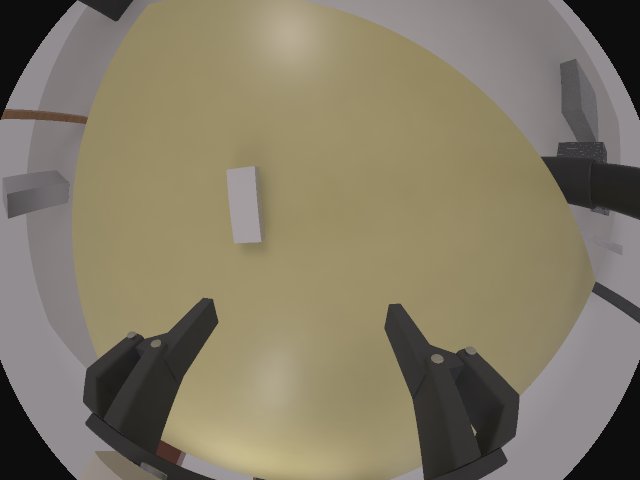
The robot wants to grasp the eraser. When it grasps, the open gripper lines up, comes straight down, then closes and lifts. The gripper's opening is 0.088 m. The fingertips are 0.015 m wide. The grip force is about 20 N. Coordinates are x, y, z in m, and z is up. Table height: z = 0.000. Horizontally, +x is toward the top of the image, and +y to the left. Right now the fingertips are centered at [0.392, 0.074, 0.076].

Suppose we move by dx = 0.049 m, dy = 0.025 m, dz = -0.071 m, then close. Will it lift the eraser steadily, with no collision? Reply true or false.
true

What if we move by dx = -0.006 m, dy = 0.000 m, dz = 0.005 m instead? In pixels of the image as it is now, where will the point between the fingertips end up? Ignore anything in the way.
[297, 333]

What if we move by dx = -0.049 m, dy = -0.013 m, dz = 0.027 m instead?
[324, 416]

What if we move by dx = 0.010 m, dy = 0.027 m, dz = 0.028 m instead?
[219, 333]

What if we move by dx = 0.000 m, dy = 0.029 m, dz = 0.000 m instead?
[241, 314]

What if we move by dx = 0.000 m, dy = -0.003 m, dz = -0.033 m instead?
[308, 287]

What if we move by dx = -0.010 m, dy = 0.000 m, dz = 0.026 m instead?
[294, 373]

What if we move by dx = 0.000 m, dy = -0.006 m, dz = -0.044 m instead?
[312, 279]

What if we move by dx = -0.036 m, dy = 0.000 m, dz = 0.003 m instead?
[301, 369]
